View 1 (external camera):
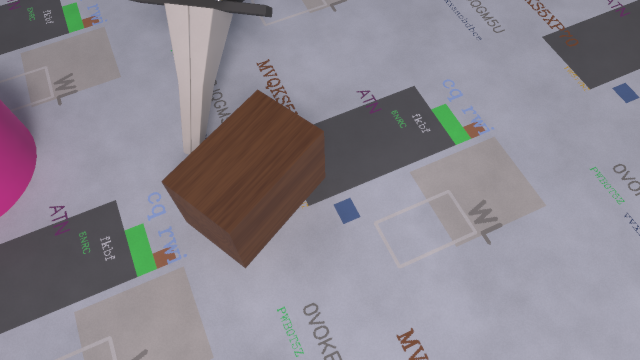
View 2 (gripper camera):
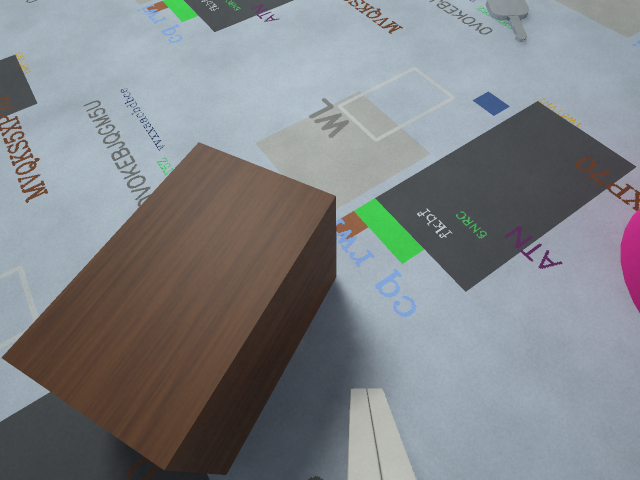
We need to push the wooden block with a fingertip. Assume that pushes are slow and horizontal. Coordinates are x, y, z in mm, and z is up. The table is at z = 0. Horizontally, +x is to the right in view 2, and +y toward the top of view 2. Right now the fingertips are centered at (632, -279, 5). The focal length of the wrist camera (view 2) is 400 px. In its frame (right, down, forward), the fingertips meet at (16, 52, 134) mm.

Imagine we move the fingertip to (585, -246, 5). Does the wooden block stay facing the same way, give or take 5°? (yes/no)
no

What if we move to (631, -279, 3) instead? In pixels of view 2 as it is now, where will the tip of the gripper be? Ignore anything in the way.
(363, 398)

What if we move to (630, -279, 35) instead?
(367, 376)
